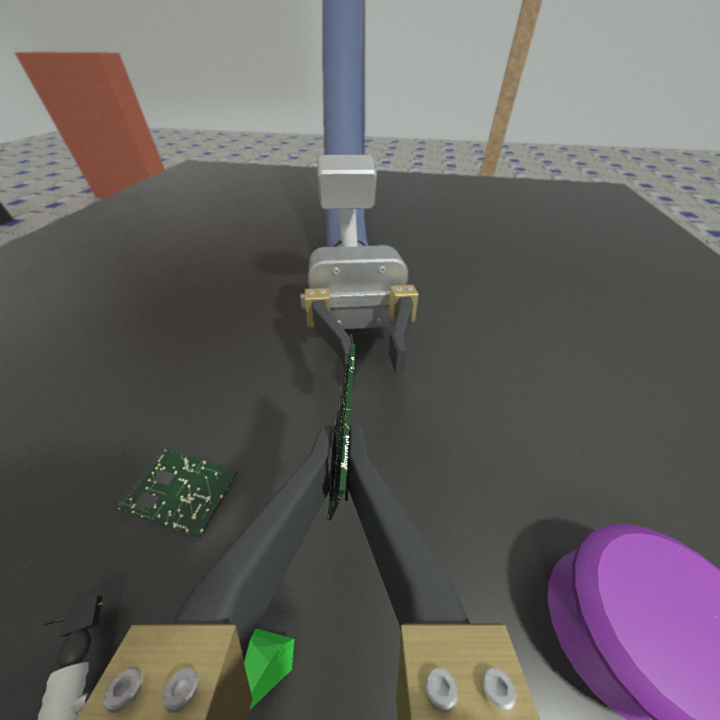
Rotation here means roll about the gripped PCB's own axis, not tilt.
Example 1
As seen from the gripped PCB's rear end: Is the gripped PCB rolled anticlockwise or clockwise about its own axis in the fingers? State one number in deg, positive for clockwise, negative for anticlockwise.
10
